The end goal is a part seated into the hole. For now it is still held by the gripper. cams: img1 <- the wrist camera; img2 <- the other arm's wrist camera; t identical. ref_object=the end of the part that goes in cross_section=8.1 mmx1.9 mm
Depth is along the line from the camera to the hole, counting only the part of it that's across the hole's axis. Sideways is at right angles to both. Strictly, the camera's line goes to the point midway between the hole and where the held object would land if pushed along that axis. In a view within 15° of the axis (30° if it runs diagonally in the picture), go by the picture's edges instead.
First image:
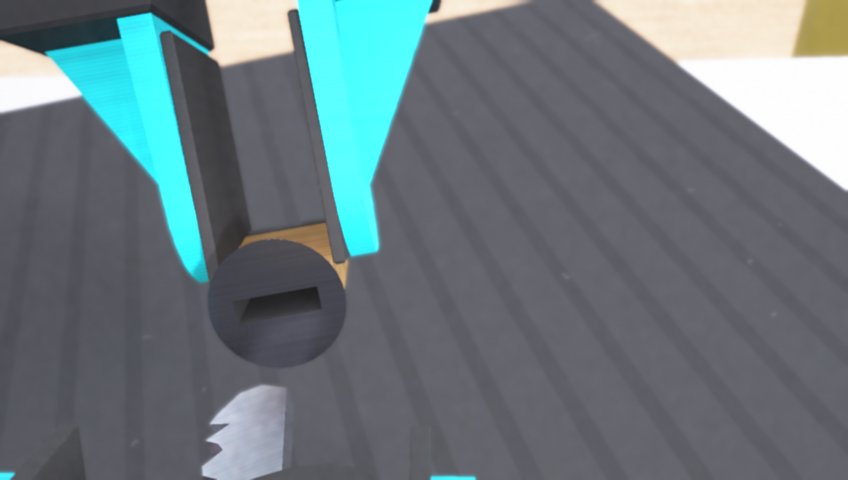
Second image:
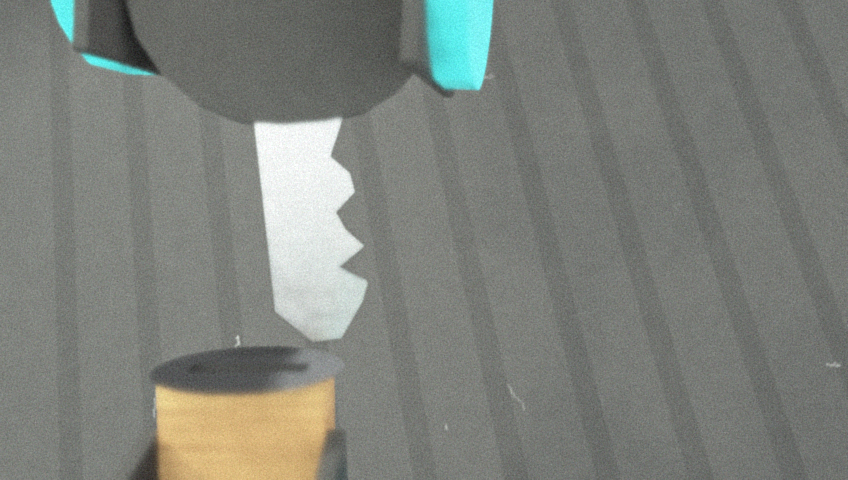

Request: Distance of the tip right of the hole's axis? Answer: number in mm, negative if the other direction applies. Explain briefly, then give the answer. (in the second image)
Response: Tip at [326, 337], hole at [249, 368]
Gap along the axis ≈ 0.3 mm
Pushed straight in, it lands at [326, 340]
Its miss has a component of 76.9 px right
Scale that way ≈ 12.49 px/mm
Offset = 76.9 / 12.49 = 6.2 mm
Answer: 6.2

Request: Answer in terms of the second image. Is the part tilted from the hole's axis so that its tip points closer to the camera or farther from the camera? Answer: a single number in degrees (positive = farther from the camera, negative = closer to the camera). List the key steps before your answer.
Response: If it were straight, the part would be seen about 78° from end-on
It's seen about 79° from end-on
Its rear end leans 79 - 78 = 1° farther from the camera, so its tip points closer to the camera
Answer: -1

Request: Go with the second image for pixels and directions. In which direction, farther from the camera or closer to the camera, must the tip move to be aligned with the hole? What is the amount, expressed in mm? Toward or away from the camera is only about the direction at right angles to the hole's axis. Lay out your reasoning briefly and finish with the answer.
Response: The second image: tip at [326, 337], hole at [249, 368]
The first image: tip at [254, 396], hole at [277, 305]
Let g be the gap along the axis, d the offset away from the second image's camera, and s the offset to the right in the second image
s ≈ 6.2 mm
In the second image it looks 2.3 mm out along the axis: 0.97 g + 0.25 d - 0.01 s = 2.3
In the first image it looks 1.0 mm across the axis (right is positive): 0.66 d - 0.75 s = 1.0
Solving: g = 0.2 mm, d = 8.6 mm
Answer: Closer, 8.6 mm

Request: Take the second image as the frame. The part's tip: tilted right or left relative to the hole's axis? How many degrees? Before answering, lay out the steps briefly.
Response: Tip at [326, 337]
20 mm back along its center line: [302, 107]
If it were straight, that would be at [323, 106]
The difference has a component of 21.5 px left
At about 11.83 px/mm, that's 21.5 / 11.83 = 1.8 mm
Its rear end leans asin(1.8 / 20) = 5° that way, so its tip points right
Answer: Right, 5 degrees

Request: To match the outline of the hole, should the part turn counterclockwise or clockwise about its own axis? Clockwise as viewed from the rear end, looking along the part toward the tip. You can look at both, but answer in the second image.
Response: Clockwise
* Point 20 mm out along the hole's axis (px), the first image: [243, 398]
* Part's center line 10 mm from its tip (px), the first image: [247, 445]
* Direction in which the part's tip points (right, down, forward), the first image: [-0.15, -0.26, 0.95]
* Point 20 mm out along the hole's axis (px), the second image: [244, 98]
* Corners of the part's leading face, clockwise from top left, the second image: [312, 337], [339, 333], [341, 337], [312, 341]
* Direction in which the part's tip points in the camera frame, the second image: [0.09, 0.99, 0.08]
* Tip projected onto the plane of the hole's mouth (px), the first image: [254, 395]

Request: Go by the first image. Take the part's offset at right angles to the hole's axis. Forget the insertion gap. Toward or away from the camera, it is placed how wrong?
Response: Too far away from the camera
